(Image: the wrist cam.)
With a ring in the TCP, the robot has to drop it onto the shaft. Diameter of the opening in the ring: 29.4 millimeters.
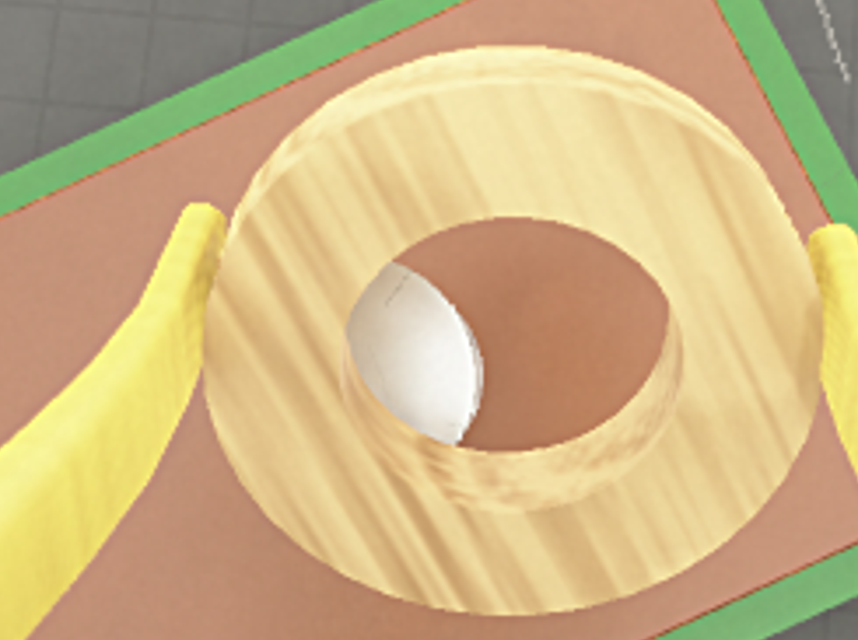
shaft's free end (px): (351, 377)
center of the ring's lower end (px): (506, 318)
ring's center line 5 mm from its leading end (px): (508, 348)
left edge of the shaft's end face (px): (229, 377)
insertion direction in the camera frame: [0.08, 0.18, 0.98]
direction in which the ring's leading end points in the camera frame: [0.03, -0.38, 0.92]
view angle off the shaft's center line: 6 degrees
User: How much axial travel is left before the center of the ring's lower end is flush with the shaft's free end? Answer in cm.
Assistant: Hard to tell when looking along the axis: about 0.30 to 1.90 cm. A side view would settle it.
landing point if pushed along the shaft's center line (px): (506, 324)
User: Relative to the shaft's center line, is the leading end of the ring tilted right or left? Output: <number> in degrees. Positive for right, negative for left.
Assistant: -2
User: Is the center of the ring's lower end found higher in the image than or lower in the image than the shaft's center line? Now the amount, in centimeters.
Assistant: 0.54 cm higher
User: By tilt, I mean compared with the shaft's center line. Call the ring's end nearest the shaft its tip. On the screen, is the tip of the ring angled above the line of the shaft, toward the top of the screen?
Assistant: Yes
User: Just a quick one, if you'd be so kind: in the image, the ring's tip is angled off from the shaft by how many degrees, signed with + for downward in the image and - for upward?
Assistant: -33°
